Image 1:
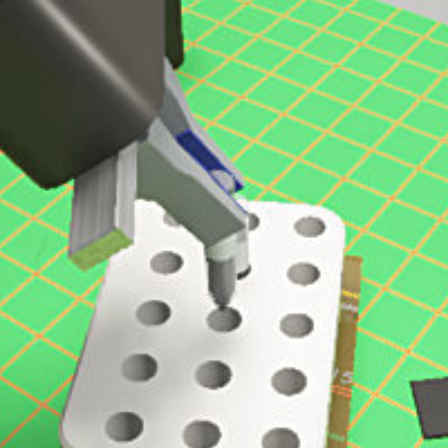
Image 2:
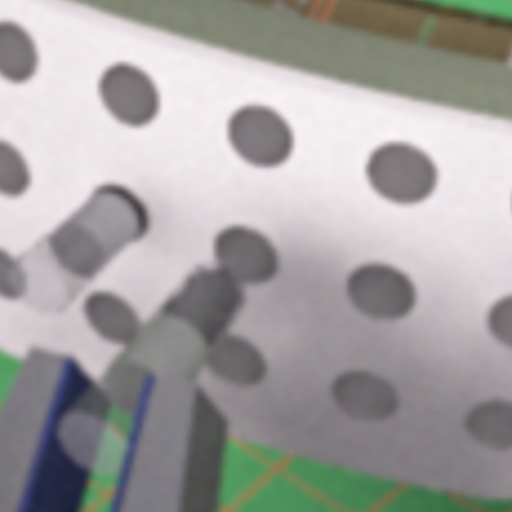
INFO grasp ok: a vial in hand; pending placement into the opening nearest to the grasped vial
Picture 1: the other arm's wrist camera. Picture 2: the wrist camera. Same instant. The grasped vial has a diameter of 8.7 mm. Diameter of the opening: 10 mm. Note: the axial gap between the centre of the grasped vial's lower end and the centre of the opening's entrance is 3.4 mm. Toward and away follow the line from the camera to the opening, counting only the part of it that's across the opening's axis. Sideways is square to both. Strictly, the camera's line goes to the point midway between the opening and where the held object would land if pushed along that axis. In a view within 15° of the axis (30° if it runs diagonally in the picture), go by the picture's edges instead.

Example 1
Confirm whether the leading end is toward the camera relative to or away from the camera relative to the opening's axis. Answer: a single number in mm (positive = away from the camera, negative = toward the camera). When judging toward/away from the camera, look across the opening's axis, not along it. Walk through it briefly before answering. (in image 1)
Image 1: leading end at [222, 309], opening at [224, 319]
Image 2: leading end at [234, 266], opening at [245, 255]
Let g be the gap along the axis, d the offset away from image 1's camera, and s the offset to the right in image 1
s ≈ -0.3 mm
In image 1 it looks 2.7 mm out along the axis: 0.67 g + 0.74 d = 2.7
In image 2 it looks -0.3 mm across the axis (right is positive): -0.83 d - 0.56 s = -0.3
Solving: g = 3.4 mm, d = 0.6 mm
So: 0.6
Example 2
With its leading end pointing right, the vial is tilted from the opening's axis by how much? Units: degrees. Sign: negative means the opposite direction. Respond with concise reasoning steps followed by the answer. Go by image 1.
Leading end at [222, 309]
20 mm back along its center line: [220, 257]
If it were straight, that would be at [220, 258]
The difference has a component of 0.2 px right
At about 3.8 px/mm, that's 0.2 / 3.8 = 0.1 mm
Its back end leans asin(0.1 / 20) = 0° that way
So: 0
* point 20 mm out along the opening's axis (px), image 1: [221, 268]
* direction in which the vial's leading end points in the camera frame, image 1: [0.00, 0.79, 0.62]
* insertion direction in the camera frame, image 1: [0.00, 0.78, 0.62]
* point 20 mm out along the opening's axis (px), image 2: [197, 320]
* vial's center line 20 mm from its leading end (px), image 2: [183, 333]
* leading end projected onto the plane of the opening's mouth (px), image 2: [241, 256]
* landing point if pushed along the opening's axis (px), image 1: [223, 317]
